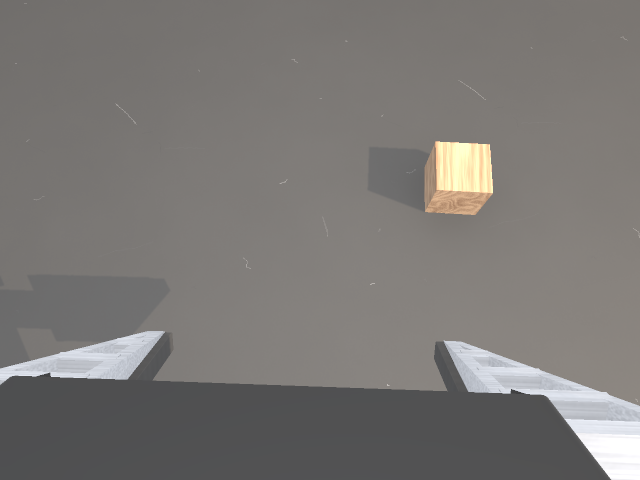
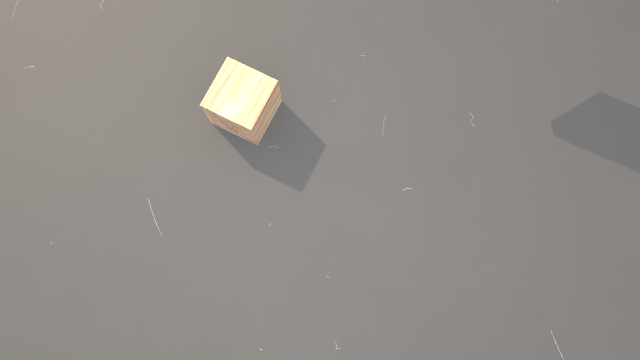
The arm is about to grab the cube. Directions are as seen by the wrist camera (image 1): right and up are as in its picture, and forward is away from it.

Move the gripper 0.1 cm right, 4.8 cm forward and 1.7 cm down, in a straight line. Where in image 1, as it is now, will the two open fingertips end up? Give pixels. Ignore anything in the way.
(220, 358) and (399, 365)

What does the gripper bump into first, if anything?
Nothing

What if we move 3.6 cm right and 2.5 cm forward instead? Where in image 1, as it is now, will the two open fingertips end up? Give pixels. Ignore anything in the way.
(324, 321) and (535, 328)
